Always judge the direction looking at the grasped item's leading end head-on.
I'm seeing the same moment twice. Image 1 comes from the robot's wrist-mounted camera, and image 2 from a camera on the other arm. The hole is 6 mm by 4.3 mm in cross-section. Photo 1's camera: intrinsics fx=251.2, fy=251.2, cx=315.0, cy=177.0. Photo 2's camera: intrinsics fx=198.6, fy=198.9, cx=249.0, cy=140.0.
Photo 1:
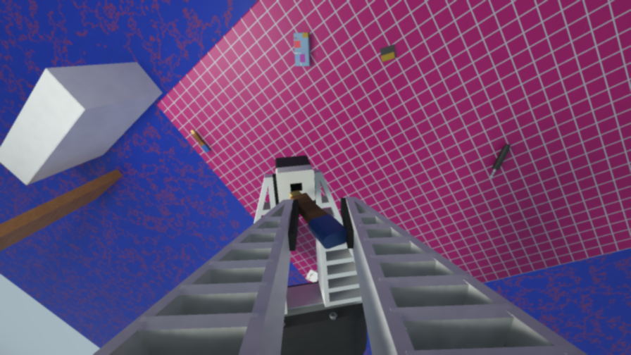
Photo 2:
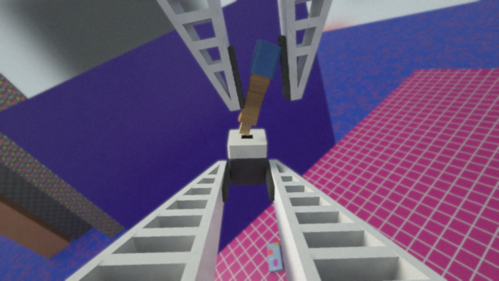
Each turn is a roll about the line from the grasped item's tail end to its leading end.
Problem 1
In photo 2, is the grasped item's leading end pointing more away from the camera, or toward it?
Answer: away
